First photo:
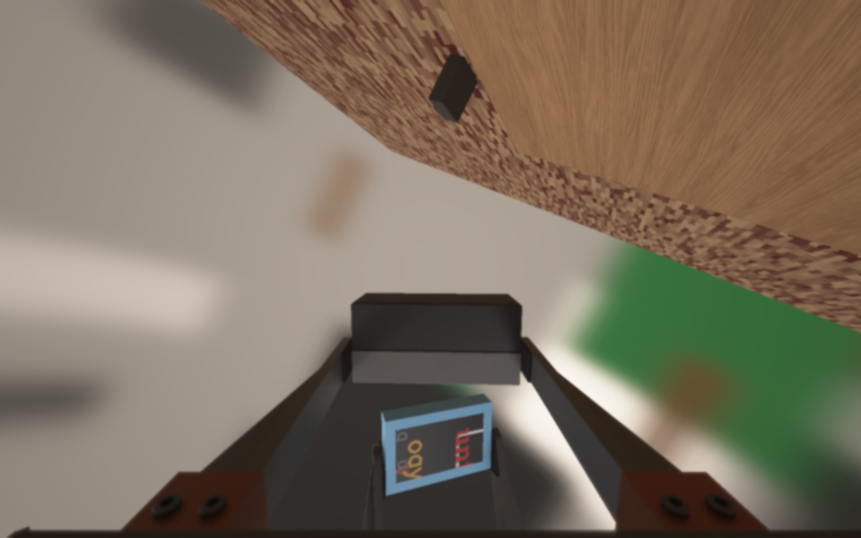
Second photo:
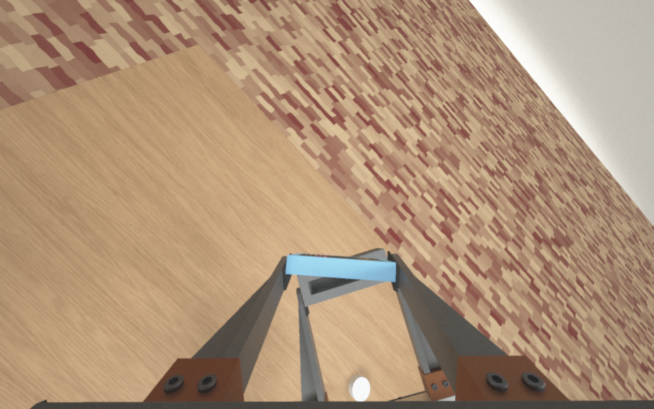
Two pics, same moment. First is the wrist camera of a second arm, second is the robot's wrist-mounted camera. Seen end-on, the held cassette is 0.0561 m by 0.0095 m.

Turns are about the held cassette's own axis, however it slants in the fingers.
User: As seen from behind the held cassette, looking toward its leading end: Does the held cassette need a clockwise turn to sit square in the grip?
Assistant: no
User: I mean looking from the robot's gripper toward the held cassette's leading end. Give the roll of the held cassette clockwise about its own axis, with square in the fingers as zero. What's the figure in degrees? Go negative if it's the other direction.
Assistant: 5.1
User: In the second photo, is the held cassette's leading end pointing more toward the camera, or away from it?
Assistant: away
